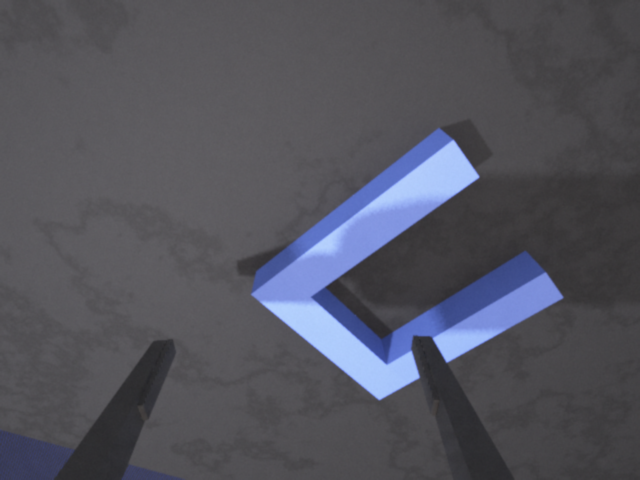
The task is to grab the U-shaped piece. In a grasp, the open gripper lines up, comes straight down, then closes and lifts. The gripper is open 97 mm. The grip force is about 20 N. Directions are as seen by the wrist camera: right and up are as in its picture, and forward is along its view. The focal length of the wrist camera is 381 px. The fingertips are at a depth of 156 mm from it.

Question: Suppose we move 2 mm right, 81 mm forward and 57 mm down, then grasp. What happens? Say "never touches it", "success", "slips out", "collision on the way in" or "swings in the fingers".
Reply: never touches it
